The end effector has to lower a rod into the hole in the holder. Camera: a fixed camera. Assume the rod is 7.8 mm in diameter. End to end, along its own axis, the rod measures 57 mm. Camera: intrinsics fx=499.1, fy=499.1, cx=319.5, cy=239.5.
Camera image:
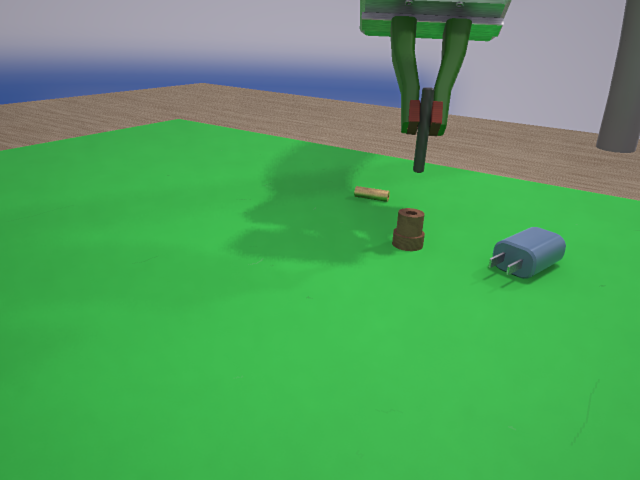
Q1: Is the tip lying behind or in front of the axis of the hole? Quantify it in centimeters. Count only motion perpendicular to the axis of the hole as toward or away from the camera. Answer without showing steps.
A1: 0.03 cm in front
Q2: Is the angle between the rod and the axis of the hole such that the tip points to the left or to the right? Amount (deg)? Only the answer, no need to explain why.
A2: 0°
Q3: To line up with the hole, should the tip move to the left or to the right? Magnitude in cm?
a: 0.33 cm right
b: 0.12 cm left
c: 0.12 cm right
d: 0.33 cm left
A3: b
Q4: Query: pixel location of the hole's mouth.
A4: (411, 212)
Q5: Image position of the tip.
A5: (418, 171)
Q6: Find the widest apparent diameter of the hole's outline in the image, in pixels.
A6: 11
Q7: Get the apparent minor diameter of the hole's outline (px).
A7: 4
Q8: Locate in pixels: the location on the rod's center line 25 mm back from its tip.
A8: (422, 136)
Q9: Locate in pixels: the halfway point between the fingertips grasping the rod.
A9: (423, 129)
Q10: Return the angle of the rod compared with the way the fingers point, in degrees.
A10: 37
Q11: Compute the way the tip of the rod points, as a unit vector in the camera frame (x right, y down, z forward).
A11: [-0.04, 0.91, 0.40]
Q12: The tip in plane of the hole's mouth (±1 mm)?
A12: No
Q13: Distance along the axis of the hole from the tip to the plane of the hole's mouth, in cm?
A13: 3.08 cm
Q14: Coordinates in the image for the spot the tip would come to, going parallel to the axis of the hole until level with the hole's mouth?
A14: (413, 212)
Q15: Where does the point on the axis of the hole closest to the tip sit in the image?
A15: (416, 171)
